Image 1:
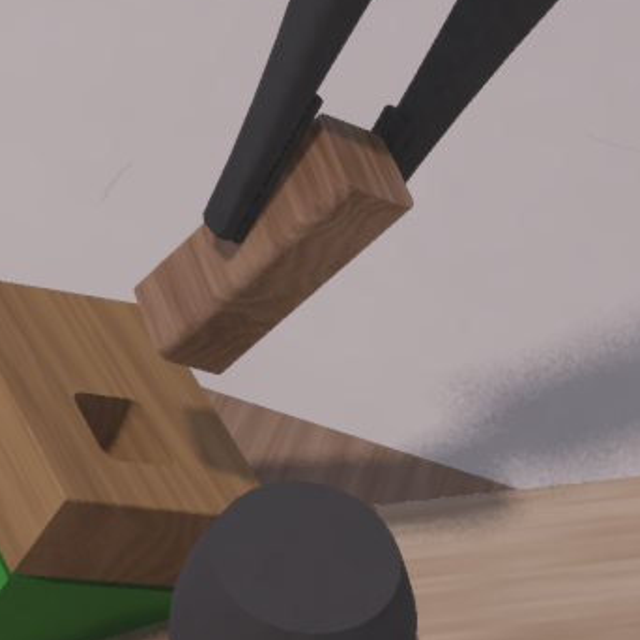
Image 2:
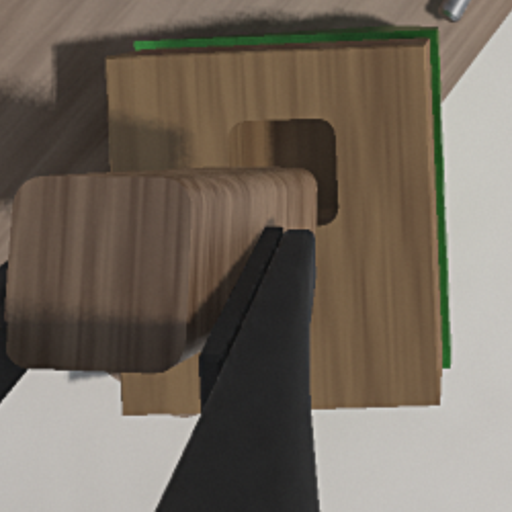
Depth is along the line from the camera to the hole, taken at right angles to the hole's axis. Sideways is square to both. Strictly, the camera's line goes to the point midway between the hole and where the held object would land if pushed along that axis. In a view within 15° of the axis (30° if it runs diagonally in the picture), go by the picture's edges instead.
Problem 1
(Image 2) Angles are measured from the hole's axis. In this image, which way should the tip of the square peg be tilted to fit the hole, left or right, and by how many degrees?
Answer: Left, 5 degrees
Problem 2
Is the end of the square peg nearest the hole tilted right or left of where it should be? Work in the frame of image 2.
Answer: right
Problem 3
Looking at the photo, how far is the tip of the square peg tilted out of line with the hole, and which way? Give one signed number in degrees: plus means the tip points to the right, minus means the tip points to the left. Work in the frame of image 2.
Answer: 5°
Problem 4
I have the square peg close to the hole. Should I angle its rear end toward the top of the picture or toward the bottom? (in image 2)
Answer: Bottom
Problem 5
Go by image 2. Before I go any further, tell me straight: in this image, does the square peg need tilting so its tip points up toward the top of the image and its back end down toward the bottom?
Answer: Yes
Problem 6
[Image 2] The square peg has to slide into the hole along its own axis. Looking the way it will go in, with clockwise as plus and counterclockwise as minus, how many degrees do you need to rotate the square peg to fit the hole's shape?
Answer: -2°
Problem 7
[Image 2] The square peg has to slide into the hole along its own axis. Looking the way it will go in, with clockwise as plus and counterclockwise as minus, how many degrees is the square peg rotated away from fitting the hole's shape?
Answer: +2°
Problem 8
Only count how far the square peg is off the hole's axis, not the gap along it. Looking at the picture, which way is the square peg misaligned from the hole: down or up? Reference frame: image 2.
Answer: Down
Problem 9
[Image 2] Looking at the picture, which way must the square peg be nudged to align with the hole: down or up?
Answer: Up
